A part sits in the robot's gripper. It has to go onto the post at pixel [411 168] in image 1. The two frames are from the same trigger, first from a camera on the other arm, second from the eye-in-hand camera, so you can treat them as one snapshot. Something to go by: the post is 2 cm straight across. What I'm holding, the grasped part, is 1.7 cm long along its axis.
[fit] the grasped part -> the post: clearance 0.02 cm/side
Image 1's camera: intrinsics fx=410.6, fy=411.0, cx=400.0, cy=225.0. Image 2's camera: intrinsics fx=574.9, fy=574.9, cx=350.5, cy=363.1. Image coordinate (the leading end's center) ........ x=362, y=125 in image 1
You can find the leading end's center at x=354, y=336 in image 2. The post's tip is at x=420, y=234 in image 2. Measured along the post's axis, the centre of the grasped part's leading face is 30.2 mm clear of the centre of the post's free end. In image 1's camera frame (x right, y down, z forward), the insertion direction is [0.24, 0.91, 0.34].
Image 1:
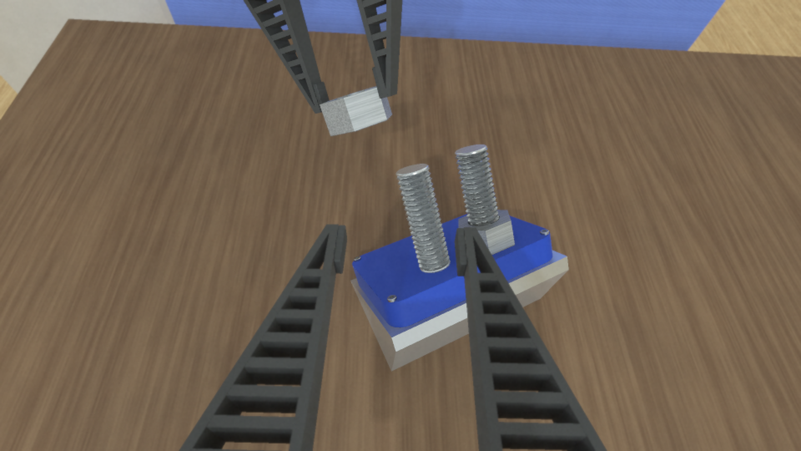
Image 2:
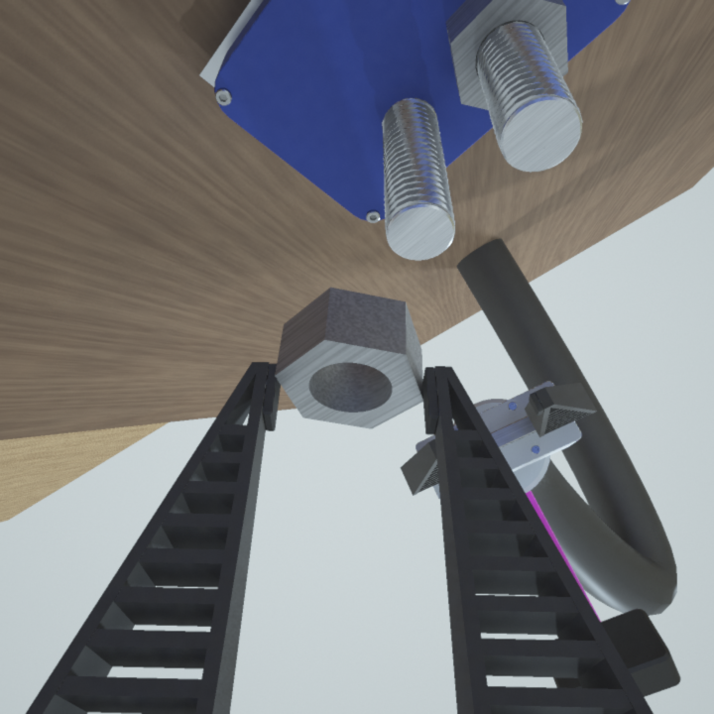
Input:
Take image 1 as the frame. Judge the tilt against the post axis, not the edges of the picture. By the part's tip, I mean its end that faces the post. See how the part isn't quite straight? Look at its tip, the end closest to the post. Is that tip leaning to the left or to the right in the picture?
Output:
Right

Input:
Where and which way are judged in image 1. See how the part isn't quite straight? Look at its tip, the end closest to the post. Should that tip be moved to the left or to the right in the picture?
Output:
Left

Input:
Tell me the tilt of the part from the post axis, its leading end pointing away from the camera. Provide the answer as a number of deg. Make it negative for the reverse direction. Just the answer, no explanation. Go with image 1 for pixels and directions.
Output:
0
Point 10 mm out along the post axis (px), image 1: x=407, y=151
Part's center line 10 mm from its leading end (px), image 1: x=356, y=107
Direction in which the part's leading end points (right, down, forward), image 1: [0.28, 0.89, 0.35]
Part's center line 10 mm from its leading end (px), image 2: x=352, y=366
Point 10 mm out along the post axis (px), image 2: x=422, y=257
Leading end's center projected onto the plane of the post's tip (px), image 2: x=355, y=261
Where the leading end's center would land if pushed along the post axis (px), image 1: x=376, y=177

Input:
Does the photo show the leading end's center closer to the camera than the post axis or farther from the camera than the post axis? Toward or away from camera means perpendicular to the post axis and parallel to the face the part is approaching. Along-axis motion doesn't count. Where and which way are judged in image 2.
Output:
Farther

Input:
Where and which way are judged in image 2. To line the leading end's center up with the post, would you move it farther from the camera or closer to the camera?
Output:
Closer
